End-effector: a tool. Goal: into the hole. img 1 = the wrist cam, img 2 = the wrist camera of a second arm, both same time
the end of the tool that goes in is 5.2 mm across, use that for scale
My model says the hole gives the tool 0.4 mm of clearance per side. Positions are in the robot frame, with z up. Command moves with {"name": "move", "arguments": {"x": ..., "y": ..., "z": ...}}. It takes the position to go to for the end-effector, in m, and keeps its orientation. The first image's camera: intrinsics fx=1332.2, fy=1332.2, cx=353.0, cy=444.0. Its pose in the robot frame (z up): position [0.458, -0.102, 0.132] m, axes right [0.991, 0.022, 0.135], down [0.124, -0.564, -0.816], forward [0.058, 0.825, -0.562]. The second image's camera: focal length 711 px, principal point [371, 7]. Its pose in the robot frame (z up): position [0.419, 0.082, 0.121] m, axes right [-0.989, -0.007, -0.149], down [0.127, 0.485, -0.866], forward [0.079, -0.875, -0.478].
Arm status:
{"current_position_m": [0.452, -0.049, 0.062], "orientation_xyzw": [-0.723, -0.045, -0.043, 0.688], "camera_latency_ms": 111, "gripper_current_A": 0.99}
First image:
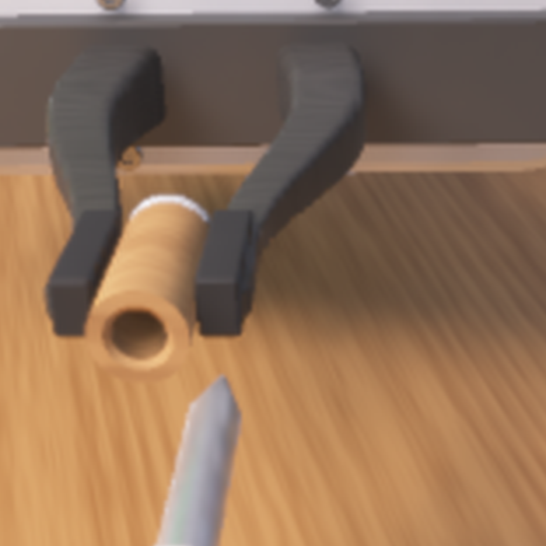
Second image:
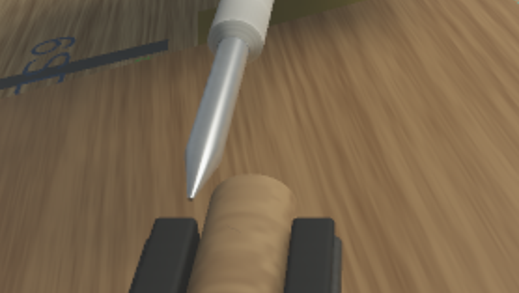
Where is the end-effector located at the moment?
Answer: [0.452, -0.049, 0.062]
